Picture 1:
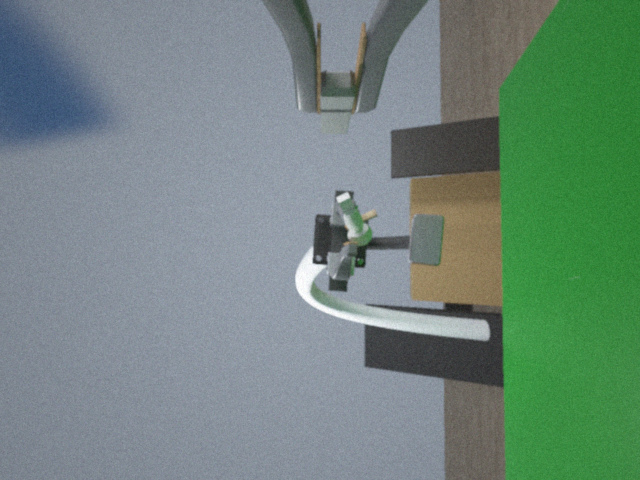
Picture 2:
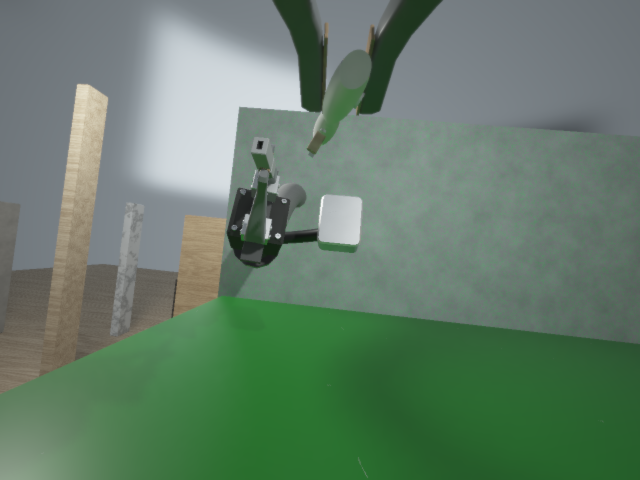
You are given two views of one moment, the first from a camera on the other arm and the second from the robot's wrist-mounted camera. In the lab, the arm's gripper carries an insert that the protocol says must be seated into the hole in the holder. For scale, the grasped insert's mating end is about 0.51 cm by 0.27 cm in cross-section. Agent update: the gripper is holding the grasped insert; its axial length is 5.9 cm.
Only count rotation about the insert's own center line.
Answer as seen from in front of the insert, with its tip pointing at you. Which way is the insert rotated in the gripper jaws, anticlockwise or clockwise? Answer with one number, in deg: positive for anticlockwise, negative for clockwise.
28
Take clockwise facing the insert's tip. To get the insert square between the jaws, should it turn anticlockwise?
no
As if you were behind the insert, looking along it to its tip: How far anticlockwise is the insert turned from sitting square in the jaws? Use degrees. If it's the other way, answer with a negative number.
-28
